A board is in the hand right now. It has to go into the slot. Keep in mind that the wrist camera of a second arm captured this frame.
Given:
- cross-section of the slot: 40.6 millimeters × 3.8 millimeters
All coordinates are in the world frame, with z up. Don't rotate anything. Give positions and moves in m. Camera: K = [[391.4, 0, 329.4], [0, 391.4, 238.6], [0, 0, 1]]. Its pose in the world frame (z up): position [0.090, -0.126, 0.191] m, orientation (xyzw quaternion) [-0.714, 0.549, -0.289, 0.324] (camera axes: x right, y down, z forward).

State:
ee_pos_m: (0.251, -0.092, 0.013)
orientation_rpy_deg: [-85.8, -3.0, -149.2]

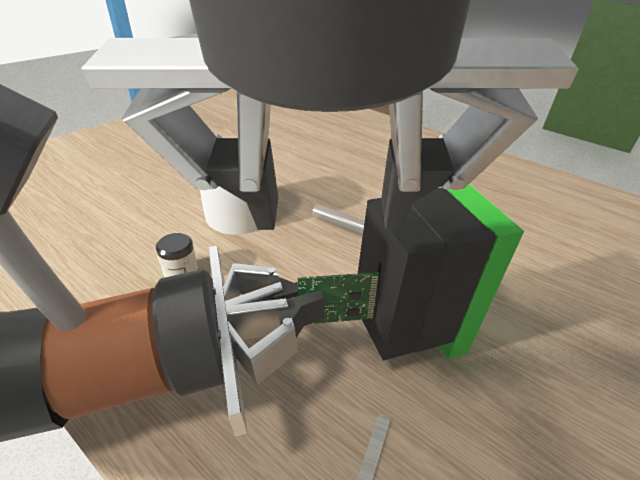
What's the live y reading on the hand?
-0.092 m
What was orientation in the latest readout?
[-85.8, -3.0, -149.2]
